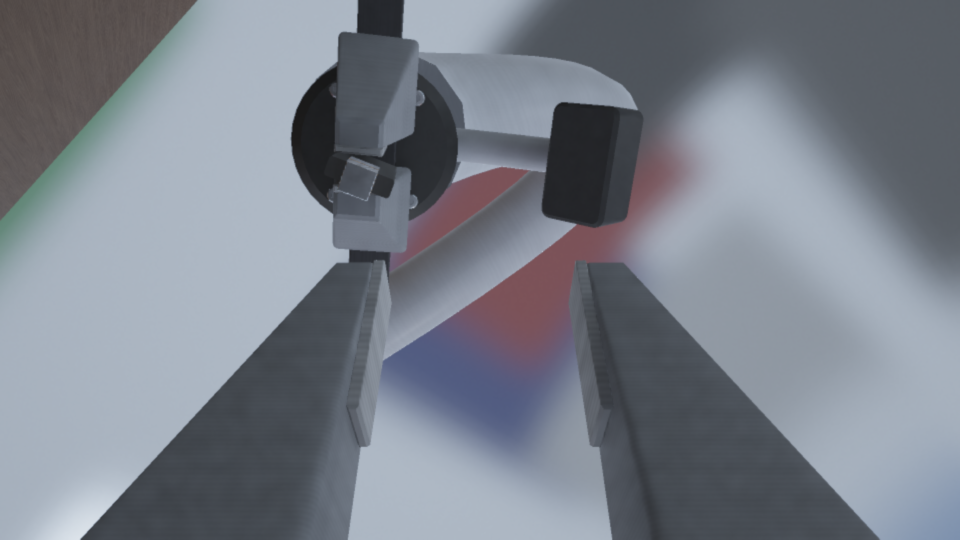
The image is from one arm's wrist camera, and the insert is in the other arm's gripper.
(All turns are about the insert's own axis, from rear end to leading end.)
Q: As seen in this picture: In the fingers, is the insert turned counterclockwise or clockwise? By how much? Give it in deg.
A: Clockwise, 17°
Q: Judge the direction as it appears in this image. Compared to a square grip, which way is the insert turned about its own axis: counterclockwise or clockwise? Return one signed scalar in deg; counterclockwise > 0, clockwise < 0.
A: -17
